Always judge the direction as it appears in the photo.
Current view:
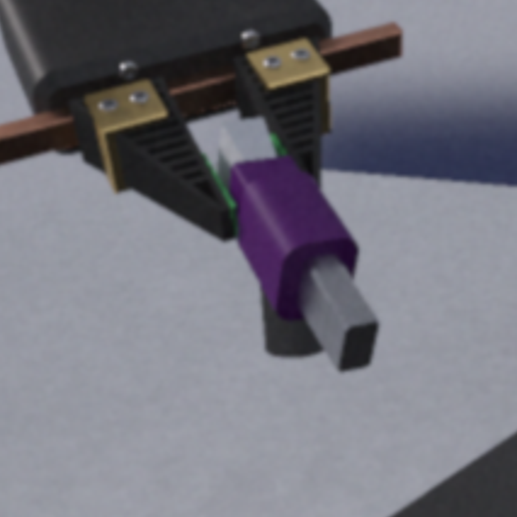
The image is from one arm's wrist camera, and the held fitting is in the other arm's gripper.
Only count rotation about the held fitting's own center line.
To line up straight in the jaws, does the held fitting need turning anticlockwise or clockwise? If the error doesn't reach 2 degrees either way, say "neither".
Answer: anticlockwise

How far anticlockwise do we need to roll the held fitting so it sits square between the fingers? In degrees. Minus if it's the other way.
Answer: 11
